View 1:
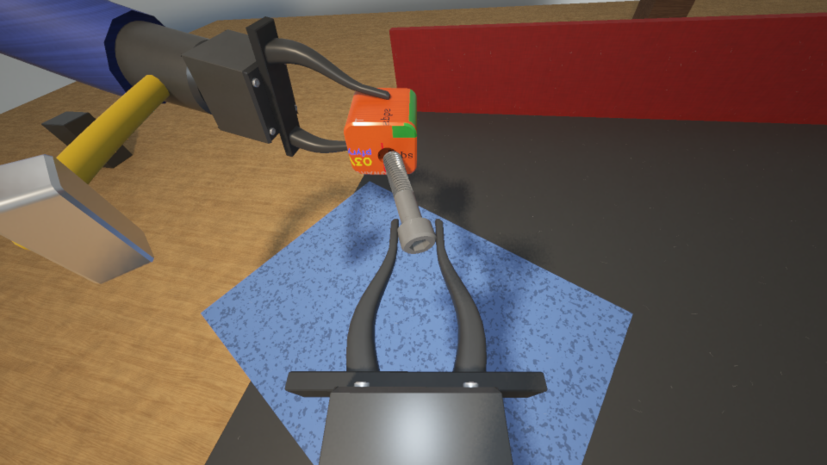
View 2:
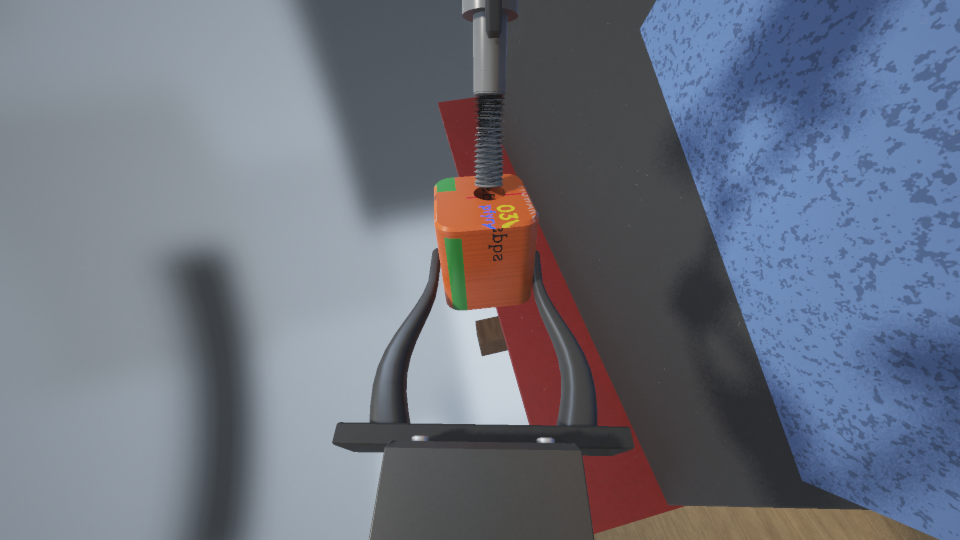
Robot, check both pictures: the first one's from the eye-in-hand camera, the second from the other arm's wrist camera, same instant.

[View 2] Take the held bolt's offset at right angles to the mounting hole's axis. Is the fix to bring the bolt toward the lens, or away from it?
Toward the lens, 2 mm.

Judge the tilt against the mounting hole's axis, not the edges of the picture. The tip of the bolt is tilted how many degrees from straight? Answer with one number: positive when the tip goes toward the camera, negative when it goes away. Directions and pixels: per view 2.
+16°

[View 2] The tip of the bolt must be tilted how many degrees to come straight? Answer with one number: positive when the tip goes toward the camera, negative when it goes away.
-16°

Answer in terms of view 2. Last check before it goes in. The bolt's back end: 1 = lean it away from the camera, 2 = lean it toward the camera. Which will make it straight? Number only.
2
